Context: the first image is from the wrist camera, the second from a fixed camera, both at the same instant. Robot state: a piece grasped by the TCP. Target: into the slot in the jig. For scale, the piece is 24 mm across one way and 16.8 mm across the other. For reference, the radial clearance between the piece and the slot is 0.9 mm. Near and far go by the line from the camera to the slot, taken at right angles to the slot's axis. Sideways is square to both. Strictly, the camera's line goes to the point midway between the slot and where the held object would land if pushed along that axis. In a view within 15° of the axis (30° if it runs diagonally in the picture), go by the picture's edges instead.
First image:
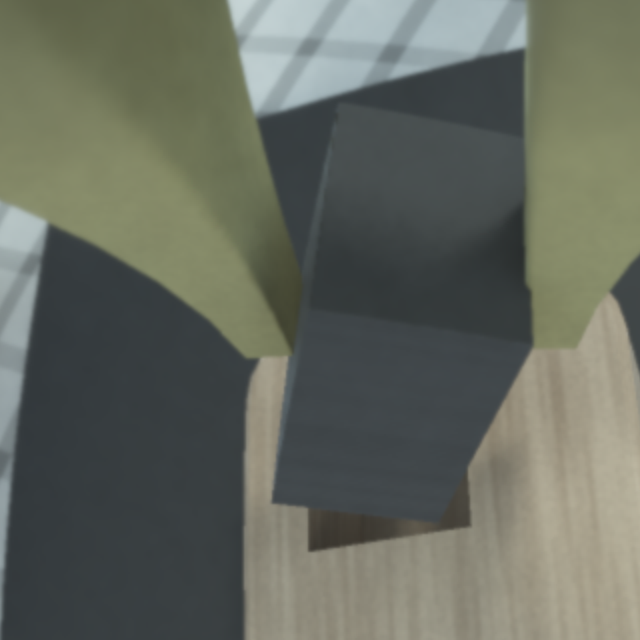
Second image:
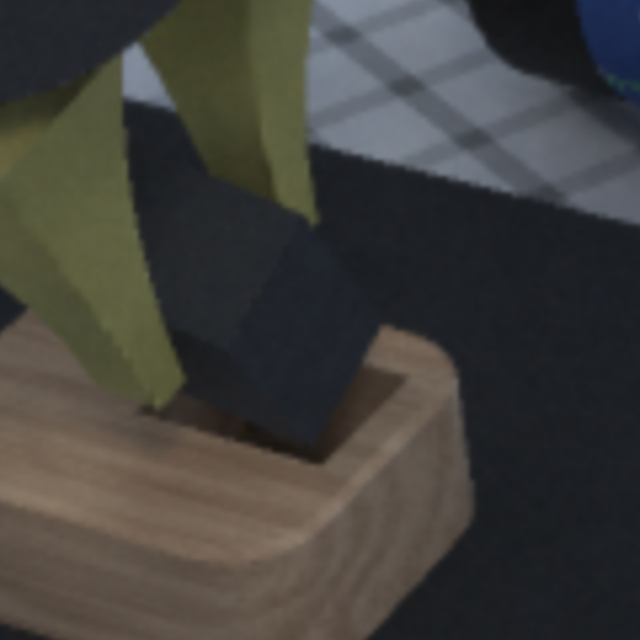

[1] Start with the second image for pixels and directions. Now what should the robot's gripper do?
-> Tilt the piece's upper end 13.9 deg to the right and 29.9 deg further from the camera, pivoting on its lower end. Roll it 3.8 deg anticlockwise, as seen from its upper end. Then guide it straight in.
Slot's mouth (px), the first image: [383, 429]
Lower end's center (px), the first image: [362, 412]
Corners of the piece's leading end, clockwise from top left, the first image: [294, 312], [442, 334], [438, 523], [270, 504]
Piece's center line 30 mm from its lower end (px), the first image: [428, 213]
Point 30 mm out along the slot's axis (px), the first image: [258, 298]
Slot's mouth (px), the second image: [273, 394]
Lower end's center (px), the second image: [260, 348]
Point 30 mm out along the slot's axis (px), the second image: [234, 174]
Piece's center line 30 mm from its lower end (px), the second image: [171, 241]
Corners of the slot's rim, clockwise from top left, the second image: [134, 412], [226, 326], [411, 377], [322, 466]
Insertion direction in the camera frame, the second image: [0.04, 0.79, 0.61]
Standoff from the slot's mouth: 6.4 mm
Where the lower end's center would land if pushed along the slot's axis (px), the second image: [268, 393]
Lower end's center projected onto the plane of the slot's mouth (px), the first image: [383, 434]
